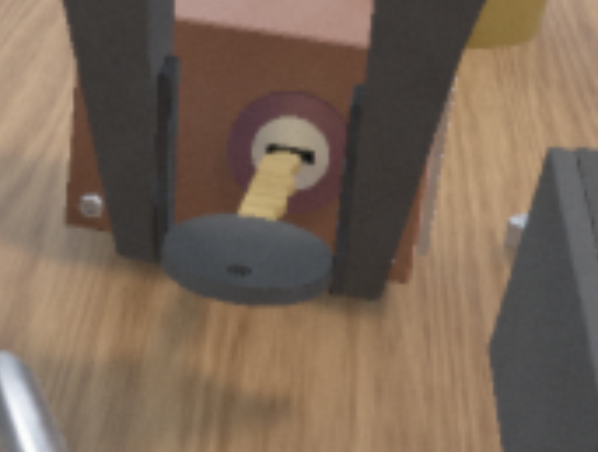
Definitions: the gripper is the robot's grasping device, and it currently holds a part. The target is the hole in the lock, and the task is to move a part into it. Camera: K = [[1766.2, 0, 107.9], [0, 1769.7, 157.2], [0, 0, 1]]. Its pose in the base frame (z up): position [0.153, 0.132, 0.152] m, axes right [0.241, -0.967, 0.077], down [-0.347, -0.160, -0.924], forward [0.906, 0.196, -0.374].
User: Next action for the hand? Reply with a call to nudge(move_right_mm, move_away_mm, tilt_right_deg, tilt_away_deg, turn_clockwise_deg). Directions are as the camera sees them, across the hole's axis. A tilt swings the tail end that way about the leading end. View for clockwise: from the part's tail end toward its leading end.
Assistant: nudge(0.0, -0.2, 0, 0, 0)

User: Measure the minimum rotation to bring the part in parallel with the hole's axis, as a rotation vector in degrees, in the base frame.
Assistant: [0, 0, 0]

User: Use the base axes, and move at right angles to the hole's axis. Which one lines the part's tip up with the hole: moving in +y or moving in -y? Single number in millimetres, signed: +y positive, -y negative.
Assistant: 0

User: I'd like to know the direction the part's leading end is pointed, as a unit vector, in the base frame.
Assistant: [1.00, 0.00, 0.00]

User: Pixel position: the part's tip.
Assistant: [288, 158]

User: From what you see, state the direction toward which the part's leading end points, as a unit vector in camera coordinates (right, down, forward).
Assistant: [0.24, -0.35, 0.91]

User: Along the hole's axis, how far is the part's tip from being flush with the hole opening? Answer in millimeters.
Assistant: 2 mm

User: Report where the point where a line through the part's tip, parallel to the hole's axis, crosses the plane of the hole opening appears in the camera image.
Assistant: [290, 154]

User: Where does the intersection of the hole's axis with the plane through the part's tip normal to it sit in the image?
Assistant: [288, 157]
